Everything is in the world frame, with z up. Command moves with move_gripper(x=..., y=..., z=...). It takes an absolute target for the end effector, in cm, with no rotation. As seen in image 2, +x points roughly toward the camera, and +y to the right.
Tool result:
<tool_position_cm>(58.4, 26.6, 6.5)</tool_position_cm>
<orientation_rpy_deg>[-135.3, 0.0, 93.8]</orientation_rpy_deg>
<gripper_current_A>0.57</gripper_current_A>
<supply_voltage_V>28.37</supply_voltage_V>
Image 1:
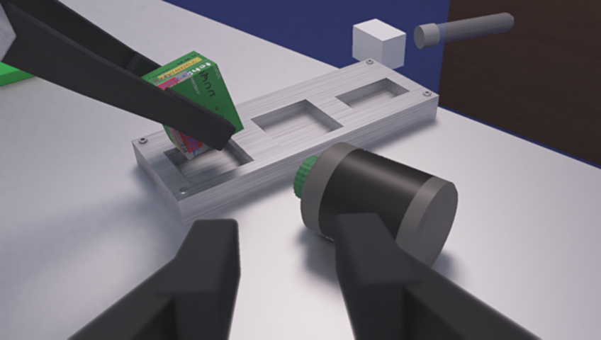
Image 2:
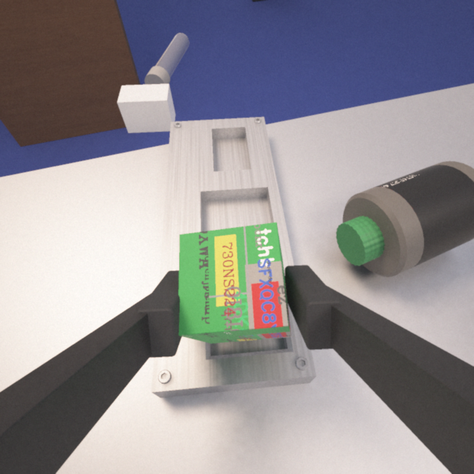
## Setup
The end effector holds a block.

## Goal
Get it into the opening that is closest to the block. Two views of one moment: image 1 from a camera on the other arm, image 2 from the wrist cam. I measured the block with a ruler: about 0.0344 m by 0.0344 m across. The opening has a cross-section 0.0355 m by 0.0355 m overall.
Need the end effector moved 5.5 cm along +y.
move_gripper(x=58.4, y=32.1, z=6.5)

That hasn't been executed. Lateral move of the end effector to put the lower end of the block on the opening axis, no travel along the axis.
move_gripper(x=58.5, y=26.5, z=6.5)
